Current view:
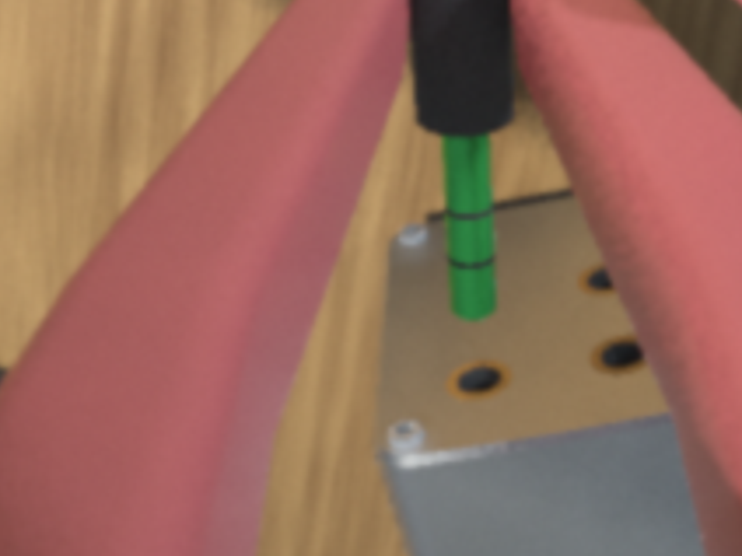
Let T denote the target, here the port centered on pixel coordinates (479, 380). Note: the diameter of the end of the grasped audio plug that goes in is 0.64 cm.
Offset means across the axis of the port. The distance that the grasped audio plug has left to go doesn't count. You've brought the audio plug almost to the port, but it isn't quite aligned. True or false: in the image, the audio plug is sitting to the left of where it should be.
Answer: False

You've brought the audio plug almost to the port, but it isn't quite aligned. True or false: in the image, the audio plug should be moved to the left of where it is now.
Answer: True

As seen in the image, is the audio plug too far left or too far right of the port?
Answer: Too far right

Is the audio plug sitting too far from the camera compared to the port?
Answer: No

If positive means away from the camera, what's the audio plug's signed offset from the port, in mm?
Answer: -11.0 mm

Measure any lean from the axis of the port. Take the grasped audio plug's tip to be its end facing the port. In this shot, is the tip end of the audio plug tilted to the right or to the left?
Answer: It's tilted to the left.
